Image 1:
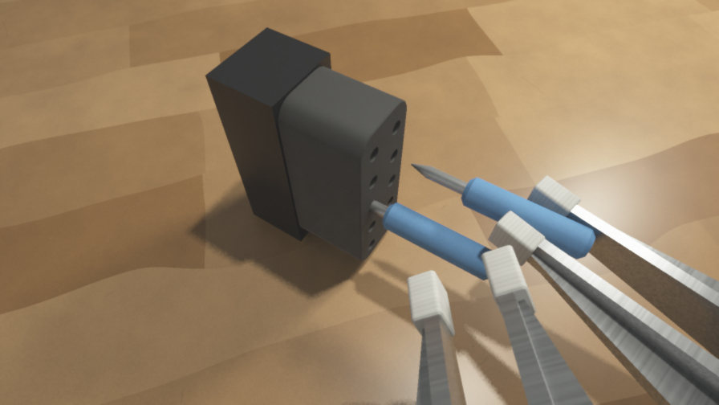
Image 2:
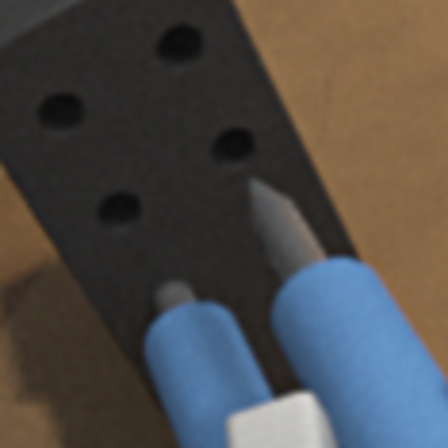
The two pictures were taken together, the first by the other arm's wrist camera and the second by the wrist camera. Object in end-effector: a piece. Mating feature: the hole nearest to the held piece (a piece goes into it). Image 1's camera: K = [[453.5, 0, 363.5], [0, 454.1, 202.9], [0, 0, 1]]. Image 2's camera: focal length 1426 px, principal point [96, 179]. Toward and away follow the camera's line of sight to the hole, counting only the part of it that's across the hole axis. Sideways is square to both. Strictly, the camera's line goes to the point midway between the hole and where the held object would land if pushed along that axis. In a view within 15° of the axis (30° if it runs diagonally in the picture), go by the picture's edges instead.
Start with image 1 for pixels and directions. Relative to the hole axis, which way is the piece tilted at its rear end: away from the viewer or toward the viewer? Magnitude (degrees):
0°
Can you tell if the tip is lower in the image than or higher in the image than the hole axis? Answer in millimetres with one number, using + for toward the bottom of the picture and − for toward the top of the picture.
0.0
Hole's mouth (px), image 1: [394, 156]
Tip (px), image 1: [411, 164]
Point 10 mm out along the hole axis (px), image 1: [414, 165]
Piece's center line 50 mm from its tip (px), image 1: [524, 216]
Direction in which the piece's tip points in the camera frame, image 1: [-0.85, -0.43, 0.31]
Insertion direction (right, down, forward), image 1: [-0.85, -0.44, 0.31]
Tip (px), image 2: [252, 181]
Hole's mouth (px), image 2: [233, 148]
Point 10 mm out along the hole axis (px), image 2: [257, 188]
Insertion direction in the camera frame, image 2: [-0.21, -0.50, 0.84]
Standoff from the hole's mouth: 8.5 mm
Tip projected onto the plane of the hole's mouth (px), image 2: [232, 148]
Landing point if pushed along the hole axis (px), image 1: [393, 155]
